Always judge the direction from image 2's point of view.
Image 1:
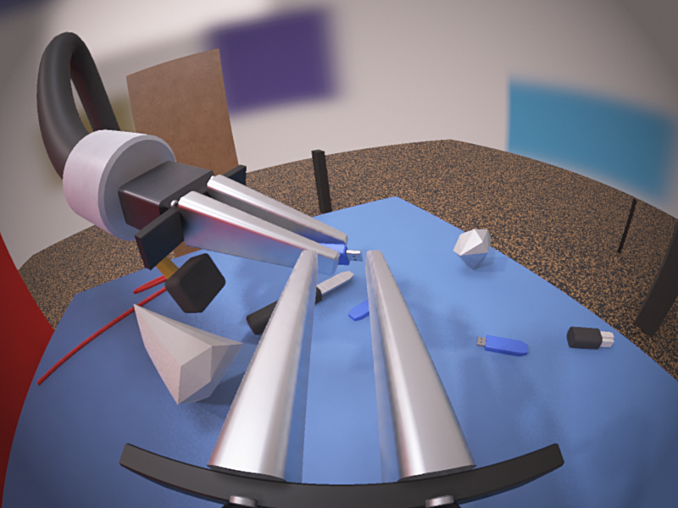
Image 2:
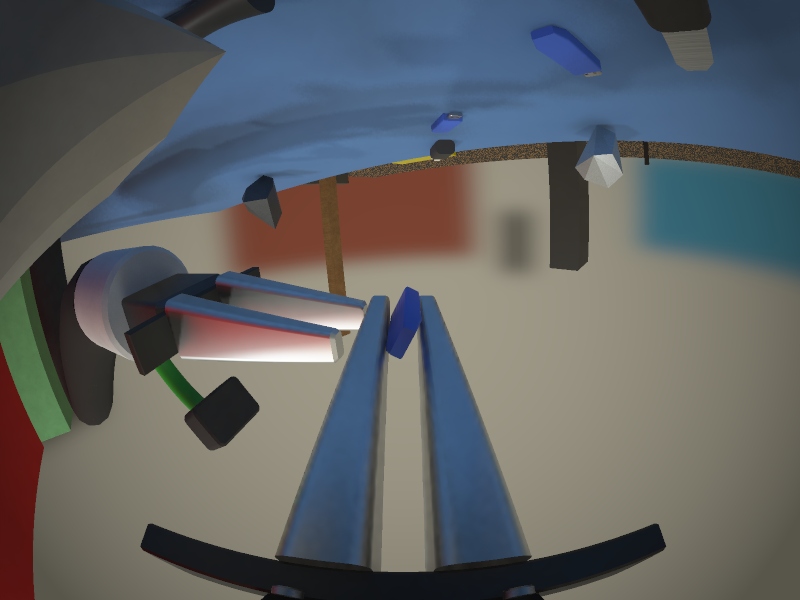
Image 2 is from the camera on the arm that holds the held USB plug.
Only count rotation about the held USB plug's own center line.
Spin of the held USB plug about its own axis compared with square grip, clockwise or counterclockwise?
Clockwise
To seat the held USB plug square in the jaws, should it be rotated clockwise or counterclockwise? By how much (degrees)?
Counterclockwise, 26 deg
